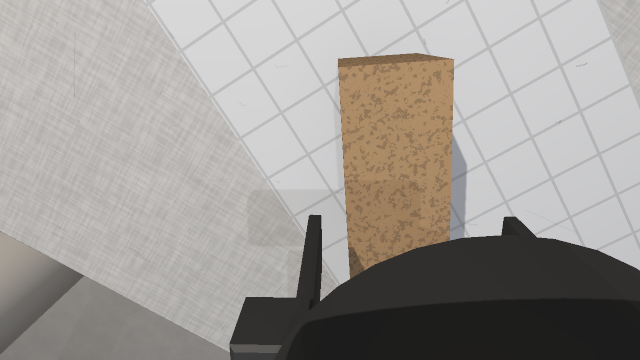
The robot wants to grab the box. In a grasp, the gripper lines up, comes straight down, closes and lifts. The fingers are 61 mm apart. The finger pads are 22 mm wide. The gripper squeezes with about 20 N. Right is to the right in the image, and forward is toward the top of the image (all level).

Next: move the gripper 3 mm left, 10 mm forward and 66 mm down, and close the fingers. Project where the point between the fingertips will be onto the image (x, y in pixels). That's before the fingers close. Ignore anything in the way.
(383, 164)

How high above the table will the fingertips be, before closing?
44 mm

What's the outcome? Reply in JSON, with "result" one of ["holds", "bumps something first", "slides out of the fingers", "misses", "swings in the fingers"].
{"result": "holds"}

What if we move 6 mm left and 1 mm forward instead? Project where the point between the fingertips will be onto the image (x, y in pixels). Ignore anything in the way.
(393, 240)

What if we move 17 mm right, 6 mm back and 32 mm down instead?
(438, 223)

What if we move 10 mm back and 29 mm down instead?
(396, 234)

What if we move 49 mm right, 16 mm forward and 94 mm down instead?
(474, 140)

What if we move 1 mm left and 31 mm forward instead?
(412, 156)

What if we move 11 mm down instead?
(404, 229)

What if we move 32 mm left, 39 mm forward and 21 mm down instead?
(318, 120)
